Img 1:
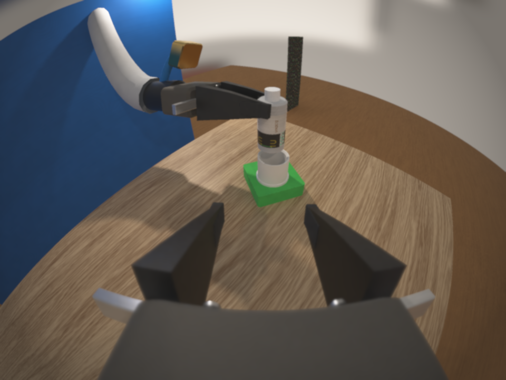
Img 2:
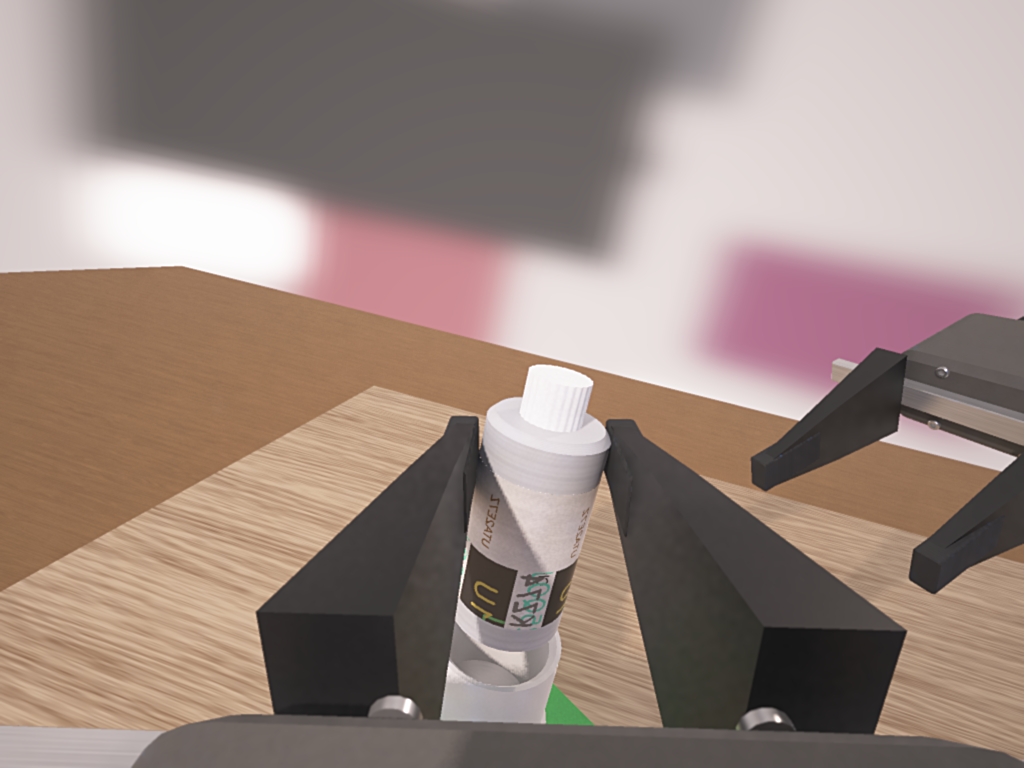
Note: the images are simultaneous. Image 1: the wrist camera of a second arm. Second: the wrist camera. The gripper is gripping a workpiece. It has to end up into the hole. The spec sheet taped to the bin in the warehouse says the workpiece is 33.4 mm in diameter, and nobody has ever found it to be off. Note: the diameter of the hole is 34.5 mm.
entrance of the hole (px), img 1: (273, 155)
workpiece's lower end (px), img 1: (270, 147)
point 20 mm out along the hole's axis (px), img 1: (274, 142)
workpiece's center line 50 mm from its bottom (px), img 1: (272, 110)
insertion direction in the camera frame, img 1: [0.02, 0.70, 0.72]
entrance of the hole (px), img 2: (497, 632)
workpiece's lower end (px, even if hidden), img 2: (503, 611)
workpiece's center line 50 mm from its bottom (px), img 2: (539, 464)
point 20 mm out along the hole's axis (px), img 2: (509, 581)
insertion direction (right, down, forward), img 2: [-0.20, 0.93, 0.30]
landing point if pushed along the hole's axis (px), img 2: (496, 643)
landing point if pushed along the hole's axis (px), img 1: (270, 155)
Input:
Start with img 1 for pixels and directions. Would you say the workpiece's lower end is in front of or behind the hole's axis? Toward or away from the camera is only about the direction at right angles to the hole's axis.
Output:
behind
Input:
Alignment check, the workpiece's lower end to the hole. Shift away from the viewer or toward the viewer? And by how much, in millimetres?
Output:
toward, 1.8 mm
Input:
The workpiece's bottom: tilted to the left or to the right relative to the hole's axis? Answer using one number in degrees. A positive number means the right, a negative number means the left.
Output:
0
